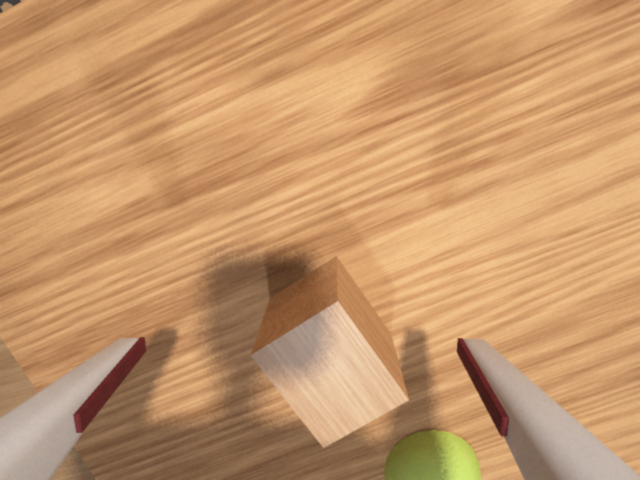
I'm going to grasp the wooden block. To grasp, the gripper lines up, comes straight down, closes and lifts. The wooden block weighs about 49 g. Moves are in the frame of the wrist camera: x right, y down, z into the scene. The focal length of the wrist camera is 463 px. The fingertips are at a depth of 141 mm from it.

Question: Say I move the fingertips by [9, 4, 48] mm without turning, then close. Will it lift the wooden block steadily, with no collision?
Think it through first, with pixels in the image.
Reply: Open fingertips: [212, 327] and [445, 328]
Their height above the table: 20 mm
Way in: clear.
The fingers overlap it by 31 mm from their tips.
Width at the pads: 45 mm
Once gripped, the pads press on it about 25° from head-on.
Weight: about 49 g
Center of mass: [330, 343], 5 mm horizontally from the middle of where it's gripped
The pads can hold that.
Answer: Yes

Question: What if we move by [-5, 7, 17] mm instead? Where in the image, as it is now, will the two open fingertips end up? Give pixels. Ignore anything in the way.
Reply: [150, 353] and [427, 354]

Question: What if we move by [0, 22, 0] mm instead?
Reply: [146, 416] and [456, 418]

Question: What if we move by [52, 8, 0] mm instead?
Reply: [315, 369] and [629, 370]

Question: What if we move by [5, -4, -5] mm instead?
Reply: [157, 335] and [479, 336]

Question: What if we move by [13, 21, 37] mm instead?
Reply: [214, 376] and [461, 377]
